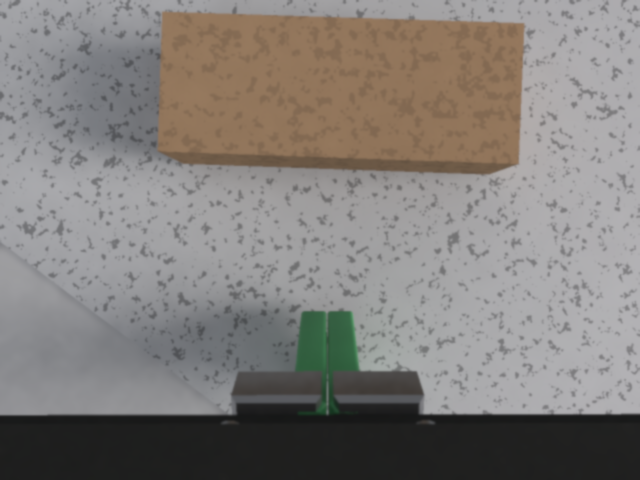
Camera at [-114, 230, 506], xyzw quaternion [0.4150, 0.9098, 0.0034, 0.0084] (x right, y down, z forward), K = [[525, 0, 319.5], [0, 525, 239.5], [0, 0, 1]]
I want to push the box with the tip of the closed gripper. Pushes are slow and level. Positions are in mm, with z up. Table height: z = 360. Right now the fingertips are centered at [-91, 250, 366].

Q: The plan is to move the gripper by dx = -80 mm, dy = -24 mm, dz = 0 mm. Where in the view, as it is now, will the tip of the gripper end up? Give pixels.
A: [455, 61]

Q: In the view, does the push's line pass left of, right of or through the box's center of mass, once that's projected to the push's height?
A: Right of it

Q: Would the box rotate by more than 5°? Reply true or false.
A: true

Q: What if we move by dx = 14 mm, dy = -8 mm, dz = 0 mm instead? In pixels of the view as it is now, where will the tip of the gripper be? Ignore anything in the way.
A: [269, 368]
